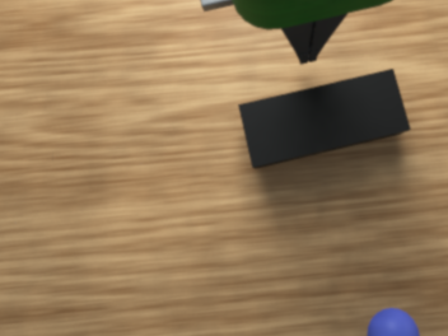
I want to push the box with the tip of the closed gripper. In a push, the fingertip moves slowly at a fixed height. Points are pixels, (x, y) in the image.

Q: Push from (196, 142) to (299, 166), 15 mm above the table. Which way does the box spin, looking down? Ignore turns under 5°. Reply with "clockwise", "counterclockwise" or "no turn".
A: counterclockwise

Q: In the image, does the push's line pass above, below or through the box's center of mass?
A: Below it

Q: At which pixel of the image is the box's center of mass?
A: (322, 120)

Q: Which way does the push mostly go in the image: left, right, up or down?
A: right
